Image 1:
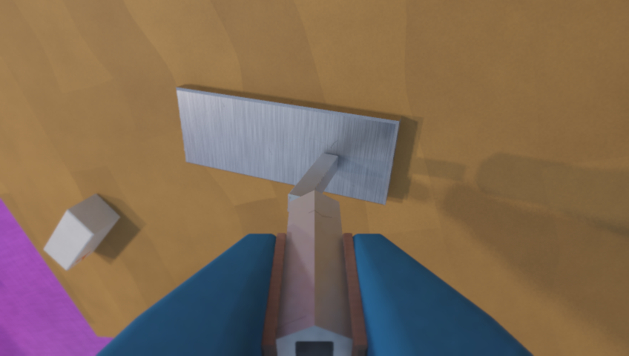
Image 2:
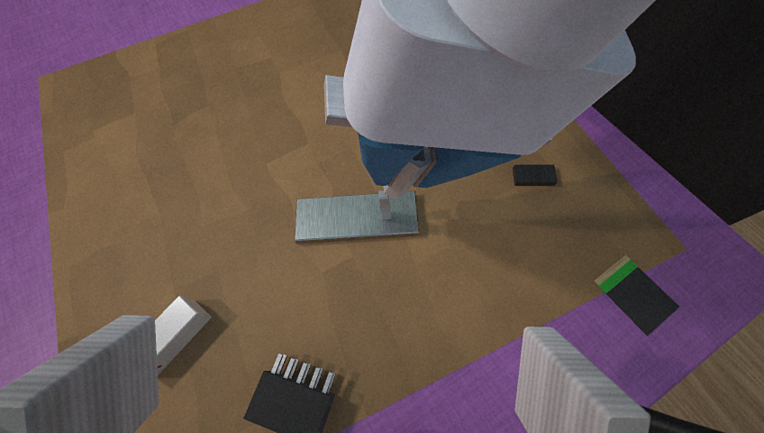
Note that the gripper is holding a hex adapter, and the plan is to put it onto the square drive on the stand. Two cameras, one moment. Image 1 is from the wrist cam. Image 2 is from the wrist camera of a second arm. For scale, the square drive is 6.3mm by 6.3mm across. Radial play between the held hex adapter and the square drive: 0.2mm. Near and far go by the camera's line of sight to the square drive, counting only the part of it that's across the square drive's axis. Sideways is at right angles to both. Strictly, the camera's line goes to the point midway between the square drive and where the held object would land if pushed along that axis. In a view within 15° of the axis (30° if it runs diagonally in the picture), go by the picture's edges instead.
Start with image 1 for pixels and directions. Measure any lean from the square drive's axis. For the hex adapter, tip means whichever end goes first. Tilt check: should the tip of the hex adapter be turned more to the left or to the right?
right
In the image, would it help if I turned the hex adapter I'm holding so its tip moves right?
Yes
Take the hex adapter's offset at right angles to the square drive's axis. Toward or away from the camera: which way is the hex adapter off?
Toward the camera
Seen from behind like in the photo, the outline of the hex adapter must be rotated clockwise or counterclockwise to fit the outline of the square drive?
clockwise
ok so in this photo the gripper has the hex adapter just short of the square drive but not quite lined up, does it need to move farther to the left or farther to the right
farther to the left
